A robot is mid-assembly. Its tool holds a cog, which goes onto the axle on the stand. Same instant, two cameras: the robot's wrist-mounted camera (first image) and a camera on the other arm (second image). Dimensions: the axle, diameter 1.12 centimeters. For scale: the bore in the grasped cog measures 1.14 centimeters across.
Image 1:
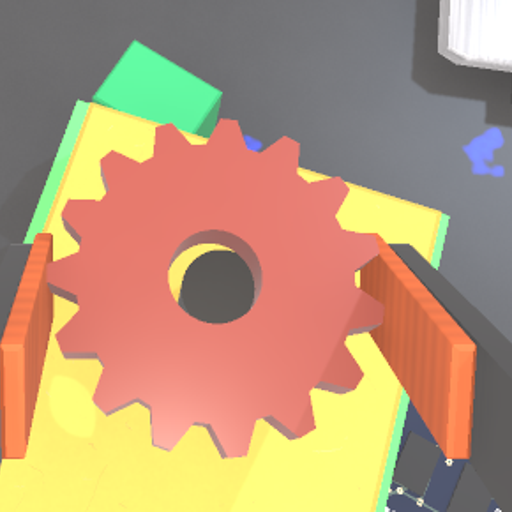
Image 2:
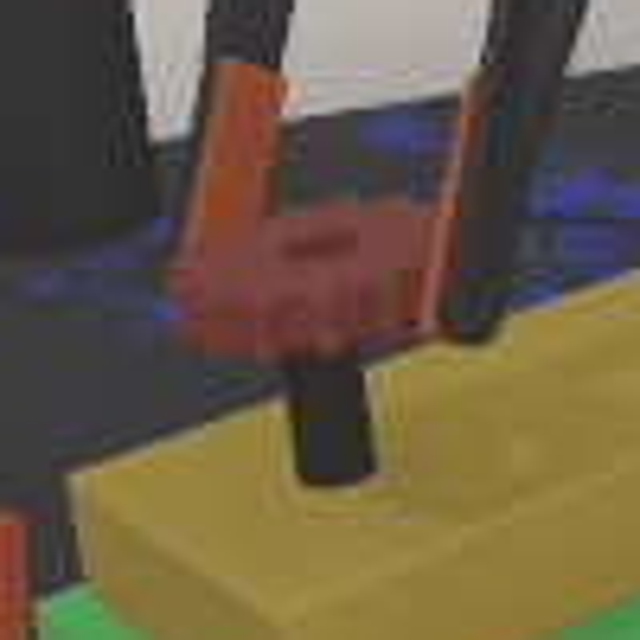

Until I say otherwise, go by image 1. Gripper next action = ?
Swing the cog's back end 2° toward the bottom of the picture, pivoting on its lower end. Shift the cog 2.1 mm to the right and 0.9 mm toward the top of the picture. Then slide it straight on.
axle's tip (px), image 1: (221, 289)
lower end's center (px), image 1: (210, 287)
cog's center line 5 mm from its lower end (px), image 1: (213, 279)
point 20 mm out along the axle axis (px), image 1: (234, 264)
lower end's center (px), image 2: (328, 297)
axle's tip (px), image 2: (320, 355)
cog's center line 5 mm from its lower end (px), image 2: (322, 263)
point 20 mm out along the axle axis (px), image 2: (300, 217)
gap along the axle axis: 8.4 mm
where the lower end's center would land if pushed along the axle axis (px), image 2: (336, 354)
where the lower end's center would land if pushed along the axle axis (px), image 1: (206, 296)
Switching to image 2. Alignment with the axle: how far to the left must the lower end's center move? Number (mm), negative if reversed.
2.2
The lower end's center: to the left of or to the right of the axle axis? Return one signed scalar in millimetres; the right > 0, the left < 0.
2.2
